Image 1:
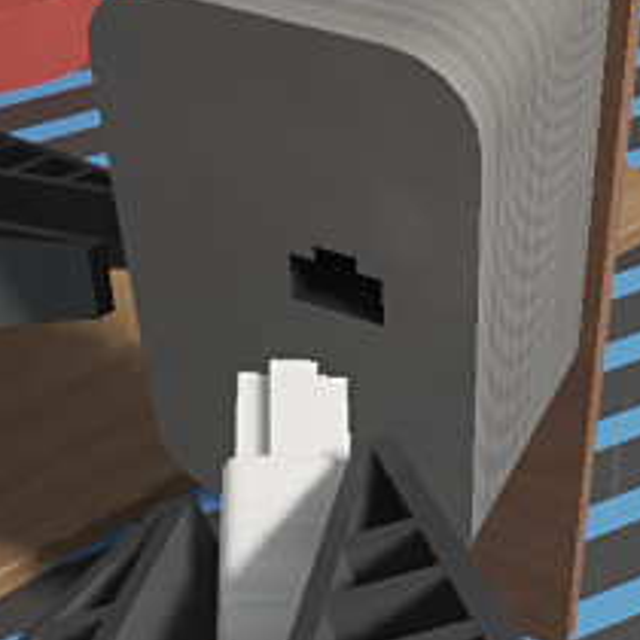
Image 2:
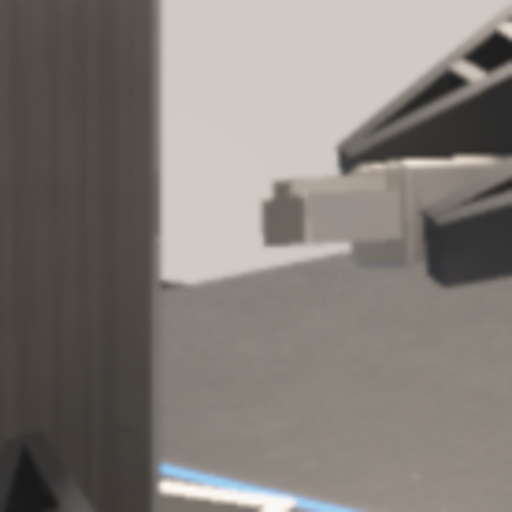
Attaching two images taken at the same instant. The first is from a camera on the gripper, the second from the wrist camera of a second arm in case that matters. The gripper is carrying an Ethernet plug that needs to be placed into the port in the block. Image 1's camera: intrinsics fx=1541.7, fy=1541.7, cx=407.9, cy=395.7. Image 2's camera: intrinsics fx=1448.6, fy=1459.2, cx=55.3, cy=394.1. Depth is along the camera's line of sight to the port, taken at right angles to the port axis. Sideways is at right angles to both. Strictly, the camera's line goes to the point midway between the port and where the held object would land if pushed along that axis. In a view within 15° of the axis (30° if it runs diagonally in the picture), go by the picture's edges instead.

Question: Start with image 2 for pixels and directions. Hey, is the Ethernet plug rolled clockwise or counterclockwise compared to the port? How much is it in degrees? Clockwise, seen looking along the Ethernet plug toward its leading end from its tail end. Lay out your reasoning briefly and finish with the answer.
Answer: Across its leading end, its midline runs from (282, 187) to (284, 254)
Matched to the port, that would run from (284, 187) to (282, 253)
So it's rolled about 8° clockwise
Final answer: 8° clockwise
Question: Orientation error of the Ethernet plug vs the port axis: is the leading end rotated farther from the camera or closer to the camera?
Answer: closer
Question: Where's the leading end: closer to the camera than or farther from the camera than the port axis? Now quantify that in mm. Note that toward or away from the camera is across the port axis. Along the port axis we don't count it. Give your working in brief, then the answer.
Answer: Image 2: leading end at (283, 220), port at (158, 213)
Image 1: leading end at (290, 395), port at (336, 289)
Let g be the gap along the axis, d the offset away from image 2's camera, and s the offset downward in image 2
s ≈ 1.0 mm
In image 2 it looks 16.6 mm out along the axis: 1.0 g + 0.02 d = 16.6
In image 1 it looks 2.9 mm across the axis (right is positive): 0.92 d + 0.39 s = 2.9
Solving: g = 16.5 mm, d = 2.7 mm
Final answer: 2.7 mm farther
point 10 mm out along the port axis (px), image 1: (296, 342)
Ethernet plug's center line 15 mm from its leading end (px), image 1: (291, 498)
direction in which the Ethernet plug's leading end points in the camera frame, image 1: [-0.06, -0.72, 0.69]
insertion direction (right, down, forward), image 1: [0.42, -0.65, 0.64]
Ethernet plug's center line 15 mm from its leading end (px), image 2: (377, 216)
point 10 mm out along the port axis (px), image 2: (234, 213)
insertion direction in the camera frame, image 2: [-1.00, -0.01, 0.09]
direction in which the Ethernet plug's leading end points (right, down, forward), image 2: [-0.92, 0.09, -0.38]
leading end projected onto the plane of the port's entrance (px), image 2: (159, 221)
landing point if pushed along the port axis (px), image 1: (356, 303)
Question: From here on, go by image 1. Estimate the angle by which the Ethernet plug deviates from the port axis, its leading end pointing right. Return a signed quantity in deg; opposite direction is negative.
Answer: -25
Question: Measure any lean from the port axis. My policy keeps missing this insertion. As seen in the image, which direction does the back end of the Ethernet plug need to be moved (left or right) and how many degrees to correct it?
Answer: Left, 25 degrees
